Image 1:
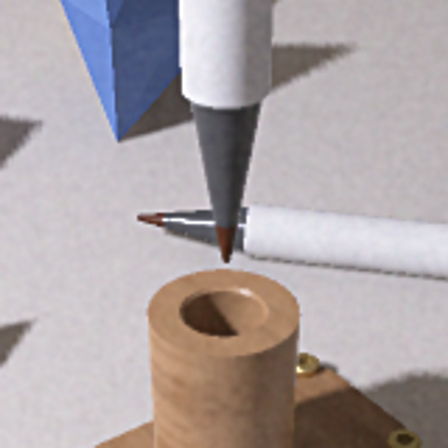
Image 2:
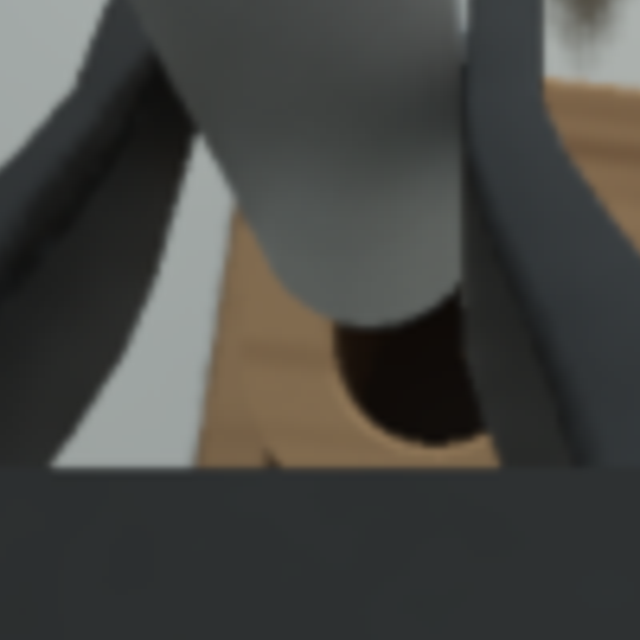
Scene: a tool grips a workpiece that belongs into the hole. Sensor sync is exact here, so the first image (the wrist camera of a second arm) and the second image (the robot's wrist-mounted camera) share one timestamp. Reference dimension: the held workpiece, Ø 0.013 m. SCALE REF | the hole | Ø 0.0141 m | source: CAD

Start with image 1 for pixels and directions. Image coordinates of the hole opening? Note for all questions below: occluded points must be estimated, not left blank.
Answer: [223, 310]
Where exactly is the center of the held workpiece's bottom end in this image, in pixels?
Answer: [226, 260]
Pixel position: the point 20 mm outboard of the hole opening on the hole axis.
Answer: [224, 205]
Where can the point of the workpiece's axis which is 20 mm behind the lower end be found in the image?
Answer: [226, 145]
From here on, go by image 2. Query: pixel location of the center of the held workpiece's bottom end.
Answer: [396, 287]
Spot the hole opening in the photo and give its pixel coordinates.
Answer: [437, 336]
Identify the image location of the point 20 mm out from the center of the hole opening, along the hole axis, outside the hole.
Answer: [424, 290]
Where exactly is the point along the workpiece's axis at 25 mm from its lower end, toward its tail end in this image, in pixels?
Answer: [375, 218]
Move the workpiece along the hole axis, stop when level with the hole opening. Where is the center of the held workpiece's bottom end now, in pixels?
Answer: [405, 313]
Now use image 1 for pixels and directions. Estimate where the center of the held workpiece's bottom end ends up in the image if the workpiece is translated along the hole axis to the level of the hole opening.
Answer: [226, 319]
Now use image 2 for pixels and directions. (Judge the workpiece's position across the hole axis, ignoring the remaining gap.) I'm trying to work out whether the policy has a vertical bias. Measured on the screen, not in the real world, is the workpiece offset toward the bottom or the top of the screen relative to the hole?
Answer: Top
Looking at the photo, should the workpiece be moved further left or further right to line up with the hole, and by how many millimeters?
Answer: Further right, 2 mm
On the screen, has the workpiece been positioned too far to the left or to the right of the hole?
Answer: It has been positioned too far to the left.
